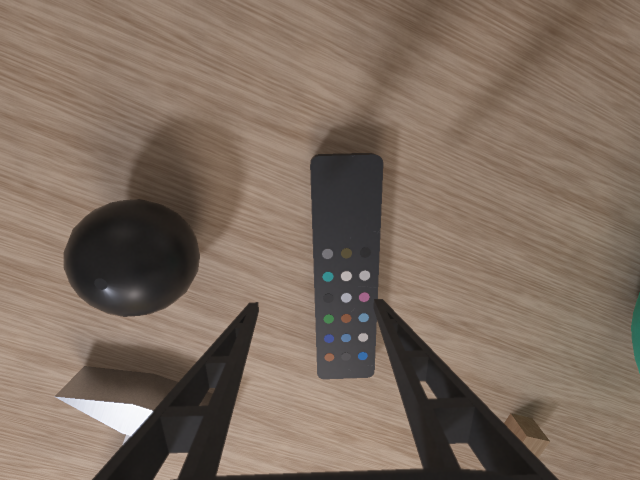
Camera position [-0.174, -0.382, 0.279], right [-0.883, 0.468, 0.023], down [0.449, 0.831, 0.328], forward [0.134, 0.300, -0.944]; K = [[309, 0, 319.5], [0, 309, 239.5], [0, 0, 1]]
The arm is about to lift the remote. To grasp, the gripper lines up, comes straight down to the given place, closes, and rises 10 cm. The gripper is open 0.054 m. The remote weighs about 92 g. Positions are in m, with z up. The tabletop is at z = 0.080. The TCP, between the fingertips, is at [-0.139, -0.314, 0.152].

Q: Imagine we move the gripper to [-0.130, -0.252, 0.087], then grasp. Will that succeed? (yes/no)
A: yes

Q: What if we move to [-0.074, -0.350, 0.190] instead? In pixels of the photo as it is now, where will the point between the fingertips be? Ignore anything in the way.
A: [102, 362]

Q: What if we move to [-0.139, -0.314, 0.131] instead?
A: [315, 284]
